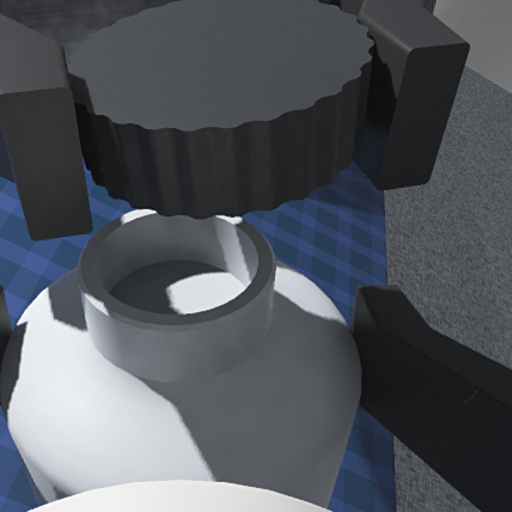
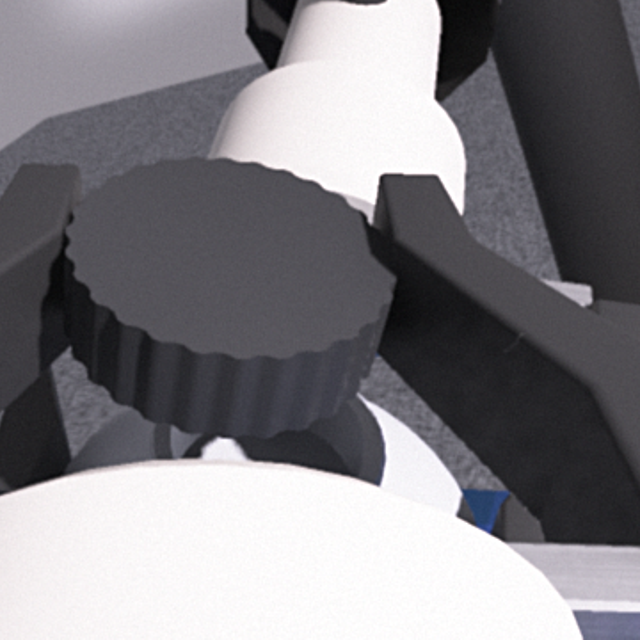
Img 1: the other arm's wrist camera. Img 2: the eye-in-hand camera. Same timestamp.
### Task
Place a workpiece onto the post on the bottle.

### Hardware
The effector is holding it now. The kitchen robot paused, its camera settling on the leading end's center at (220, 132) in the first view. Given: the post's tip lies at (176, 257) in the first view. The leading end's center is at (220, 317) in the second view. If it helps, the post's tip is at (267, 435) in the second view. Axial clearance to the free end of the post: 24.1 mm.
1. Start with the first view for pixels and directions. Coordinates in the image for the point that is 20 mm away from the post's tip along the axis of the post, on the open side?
(172, 160)

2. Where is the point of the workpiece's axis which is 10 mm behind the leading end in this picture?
(215, 71)

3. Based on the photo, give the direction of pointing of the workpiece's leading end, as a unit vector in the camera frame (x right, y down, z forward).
[0.12, 0.69, 0.71]

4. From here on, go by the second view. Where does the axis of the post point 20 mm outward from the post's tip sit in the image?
(273, 341)

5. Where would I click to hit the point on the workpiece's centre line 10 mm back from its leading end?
(229, 261)

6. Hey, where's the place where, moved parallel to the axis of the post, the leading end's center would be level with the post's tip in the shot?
(217, 432)

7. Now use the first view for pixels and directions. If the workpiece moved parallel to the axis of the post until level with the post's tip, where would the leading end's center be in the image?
(217, 252)

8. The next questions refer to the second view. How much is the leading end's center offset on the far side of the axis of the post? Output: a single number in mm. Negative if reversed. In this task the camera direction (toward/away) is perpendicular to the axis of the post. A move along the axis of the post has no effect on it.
0

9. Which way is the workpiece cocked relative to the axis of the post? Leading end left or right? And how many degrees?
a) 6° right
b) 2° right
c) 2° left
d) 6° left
d

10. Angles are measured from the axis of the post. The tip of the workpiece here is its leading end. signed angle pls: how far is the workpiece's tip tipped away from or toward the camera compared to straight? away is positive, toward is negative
-2°

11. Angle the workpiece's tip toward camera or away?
away

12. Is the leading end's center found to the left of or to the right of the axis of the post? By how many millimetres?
8 mm left

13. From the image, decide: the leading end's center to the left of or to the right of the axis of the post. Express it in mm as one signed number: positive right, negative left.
-8

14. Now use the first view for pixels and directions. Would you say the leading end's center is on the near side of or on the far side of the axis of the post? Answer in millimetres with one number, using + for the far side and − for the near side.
1

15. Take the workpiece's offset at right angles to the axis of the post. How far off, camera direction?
1 mm too far from the camera.
